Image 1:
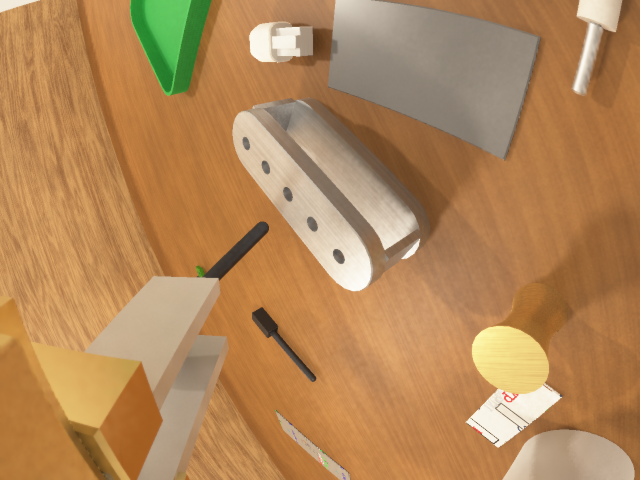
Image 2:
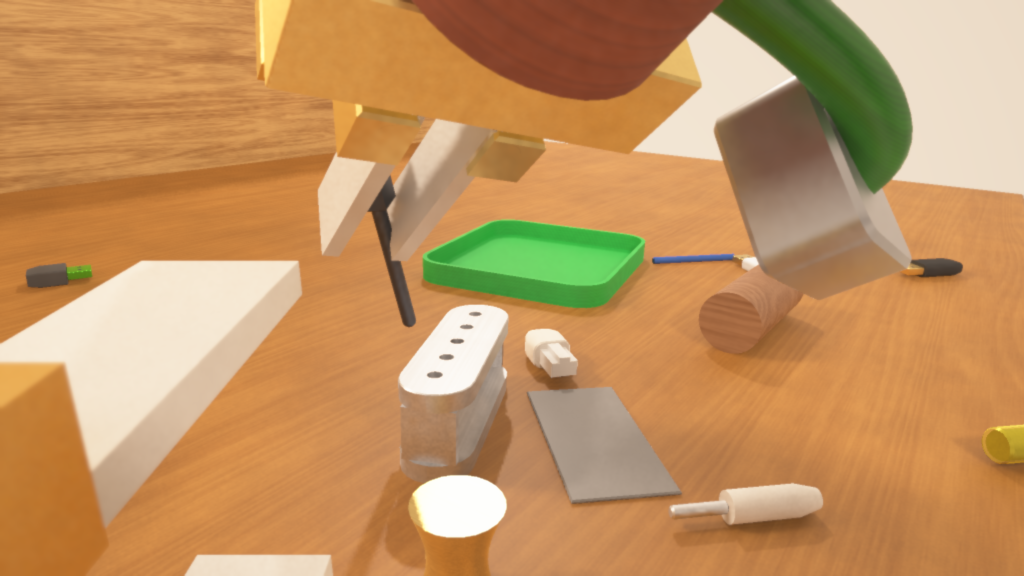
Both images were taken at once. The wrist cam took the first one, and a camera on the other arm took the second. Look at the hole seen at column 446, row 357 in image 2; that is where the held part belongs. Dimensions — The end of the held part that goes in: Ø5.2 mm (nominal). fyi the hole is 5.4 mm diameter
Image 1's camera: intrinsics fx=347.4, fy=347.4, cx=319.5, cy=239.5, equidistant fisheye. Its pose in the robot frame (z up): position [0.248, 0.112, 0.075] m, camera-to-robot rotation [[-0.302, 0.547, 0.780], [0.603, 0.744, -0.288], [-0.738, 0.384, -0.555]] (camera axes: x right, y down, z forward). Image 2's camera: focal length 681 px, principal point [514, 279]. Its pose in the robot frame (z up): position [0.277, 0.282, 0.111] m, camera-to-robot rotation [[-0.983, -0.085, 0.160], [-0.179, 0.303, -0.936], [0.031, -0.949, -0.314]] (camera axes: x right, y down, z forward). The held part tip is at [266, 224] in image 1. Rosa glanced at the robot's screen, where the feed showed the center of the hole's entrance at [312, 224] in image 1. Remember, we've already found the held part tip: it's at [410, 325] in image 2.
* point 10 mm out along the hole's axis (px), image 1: [288, 235]
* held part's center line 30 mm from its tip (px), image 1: [212, 277]
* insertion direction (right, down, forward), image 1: [0.74, -0.38, 0.56]
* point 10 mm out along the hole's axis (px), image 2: [446, 330]
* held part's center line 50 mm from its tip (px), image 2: [377, 205]
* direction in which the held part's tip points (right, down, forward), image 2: [0.13, 0.83, 0.54]
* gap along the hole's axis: 3 mm
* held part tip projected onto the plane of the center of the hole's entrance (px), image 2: [410, 333]
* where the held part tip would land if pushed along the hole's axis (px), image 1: [273, 221]
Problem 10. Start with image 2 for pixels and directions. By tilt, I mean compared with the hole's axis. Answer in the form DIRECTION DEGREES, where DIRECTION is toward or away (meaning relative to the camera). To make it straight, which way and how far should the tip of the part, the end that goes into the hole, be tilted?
toward 14
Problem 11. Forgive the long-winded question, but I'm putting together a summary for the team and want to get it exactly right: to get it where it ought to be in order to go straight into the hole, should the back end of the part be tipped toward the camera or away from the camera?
Away
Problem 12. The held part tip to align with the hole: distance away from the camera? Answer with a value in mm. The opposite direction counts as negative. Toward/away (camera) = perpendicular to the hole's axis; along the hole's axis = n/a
-21
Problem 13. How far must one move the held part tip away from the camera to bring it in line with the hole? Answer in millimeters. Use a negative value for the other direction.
-21
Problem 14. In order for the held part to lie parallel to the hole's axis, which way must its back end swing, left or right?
right
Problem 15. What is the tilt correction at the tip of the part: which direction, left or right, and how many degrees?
Left, 11°
